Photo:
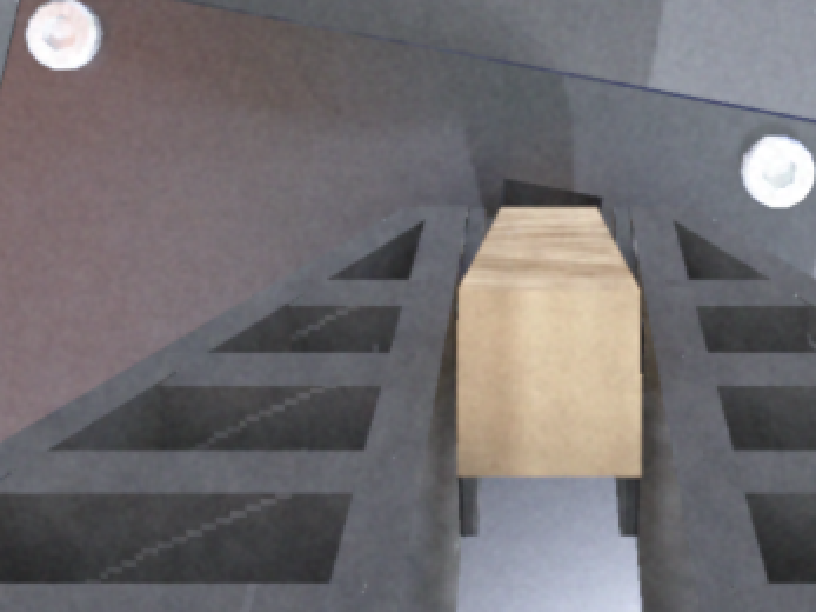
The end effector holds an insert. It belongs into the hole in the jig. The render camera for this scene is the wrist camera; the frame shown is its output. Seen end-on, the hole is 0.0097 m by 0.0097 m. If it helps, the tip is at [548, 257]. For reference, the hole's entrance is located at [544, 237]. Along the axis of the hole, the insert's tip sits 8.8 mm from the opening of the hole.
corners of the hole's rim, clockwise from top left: [503, 178], [603, 197], [584, 298], [484, 278]
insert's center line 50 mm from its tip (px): [548, 375]
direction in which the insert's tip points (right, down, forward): [0.00, 0.08, 1.00]
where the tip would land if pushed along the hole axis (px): [548, 247]
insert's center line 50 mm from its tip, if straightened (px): [548, 375]

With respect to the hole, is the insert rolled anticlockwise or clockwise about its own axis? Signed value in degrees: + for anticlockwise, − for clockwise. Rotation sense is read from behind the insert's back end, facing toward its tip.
10.8

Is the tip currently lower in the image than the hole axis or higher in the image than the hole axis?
lower
